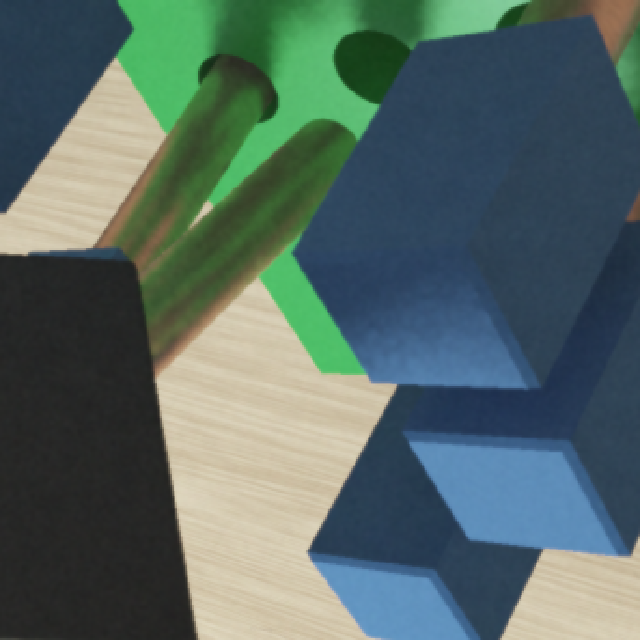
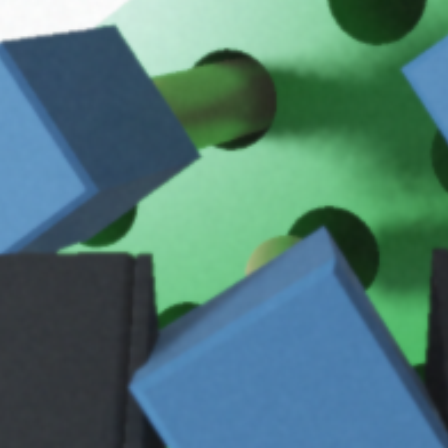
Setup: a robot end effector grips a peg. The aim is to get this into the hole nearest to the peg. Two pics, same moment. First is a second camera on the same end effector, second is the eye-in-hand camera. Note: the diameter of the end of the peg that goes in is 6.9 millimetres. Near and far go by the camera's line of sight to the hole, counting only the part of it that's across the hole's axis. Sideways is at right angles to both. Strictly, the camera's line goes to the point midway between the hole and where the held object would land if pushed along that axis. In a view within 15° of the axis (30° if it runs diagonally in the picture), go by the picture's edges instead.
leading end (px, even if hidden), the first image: [331, 151]
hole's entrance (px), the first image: [378, 69]
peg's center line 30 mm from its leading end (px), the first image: [166, 308]
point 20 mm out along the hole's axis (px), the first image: [284, 224]
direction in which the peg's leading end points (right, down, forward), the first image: [0.57, -0.56, 0.60]
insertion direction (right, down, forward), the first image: [0.51, -0.79, 0.35]
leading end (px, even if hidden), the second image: [285, 274]
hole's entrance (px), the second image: [331, 256]
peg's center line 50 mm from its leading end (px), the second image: [292, 362]
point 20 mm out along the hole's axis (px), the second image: [256, 298]
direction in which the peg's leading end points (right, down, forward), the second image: [-0.01, -0.18, 0.98]
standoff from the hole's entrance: 10.0 mm
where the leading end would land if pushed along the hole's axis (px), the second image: [321, 255]
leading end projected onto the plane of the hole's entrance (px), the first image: [376, 76]

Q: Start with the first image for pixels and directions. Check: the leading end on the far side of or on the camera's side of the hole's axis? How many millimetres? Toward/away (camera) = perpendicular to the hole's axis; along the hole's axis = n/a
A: far side, 0.9 mm

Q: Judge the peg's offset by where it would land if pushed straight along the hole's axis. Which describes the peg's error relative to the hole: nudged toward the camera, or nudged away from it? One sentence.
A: It's nudged away from the camera.

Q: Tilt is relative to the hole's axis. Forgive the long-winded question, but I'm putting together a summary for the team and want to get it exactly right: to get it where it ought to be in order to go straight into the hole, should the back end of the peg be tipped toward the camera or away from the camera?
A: Away

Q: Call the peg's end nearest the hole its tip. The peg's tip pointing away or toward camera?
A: away

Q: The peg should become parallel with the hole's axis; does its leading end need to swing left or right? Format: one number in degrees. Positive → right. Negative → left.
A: -9

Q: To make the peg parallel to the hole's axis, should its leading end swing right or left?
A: left

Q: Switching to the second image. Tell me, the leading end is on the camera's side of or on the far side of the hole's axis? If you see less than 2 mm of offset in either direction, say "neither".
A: neither

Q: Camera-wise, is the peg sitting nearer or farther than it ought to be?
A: farther
